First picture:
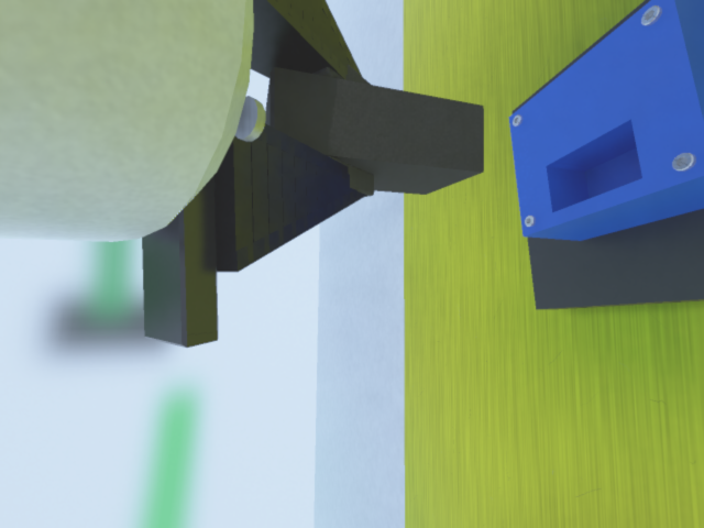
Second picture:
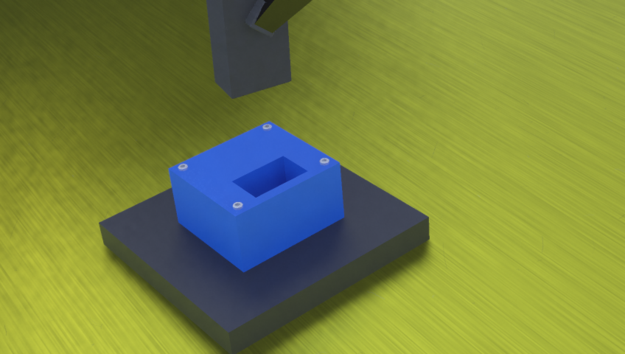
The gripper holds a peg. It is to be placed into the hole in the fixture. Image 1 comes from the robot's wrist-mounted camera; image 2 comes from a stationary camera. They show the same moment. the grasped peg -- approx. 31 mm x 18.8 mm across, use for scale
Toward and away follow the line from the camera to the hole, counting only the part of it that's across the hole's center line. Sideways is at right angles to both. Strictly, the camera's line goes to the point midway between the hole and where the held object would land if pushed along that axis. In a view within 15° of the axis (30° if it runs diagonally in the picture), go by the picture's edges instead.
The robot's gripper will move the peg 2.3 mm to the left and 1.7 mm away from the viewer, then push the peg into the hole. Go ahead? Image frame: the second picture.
Not yet. That move goes the wrong way. Tilt the peg's rear end 2 degrees to the left, pivoting on its tip. Roll it 10 degrees anticlockwise, as seen from its rear end. Shift the peg 2.3 mm to the right and 1.7 mm away from the viewer. Then push it straight in.
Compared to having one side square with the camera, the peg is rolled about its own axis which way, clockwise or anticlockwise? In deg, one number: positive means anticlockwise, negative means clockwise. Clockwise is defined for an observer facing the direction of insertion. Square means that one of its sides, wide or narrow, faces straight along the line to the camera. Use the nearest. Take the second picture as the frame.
24
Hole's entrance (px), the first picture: [587, 171]
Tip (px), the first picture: [452, 156]
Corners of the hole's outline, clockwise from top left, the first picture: [546, 166], [631, 119], [642, 178], [552, 212]
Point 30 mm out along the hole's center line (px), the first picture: [520, 161]
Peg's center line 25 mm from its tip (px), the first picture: [382, 147]
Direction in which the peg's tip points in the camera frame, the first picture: [0.95, 0.00, 0.31]
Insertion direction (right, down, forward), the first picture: [0.96, 0.04, 0.28]
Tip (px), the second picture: [253, 82]
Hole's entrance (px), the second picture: [269, 176]
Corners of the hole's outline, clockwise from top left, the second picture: [231, 181], [283, 155], [307, 171], [255, 197]
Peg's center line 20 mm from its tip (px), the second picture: [250, 44]
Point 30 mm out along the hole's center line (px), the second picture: [263, 124]
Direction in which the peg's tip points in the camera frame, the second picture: [0.04, 0.83, 0.56]
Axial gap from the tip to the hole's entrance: 54.4 mm
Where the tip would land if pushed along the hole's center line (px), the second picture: [265, 178]
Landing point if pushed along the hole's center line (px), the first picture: [580, 175]
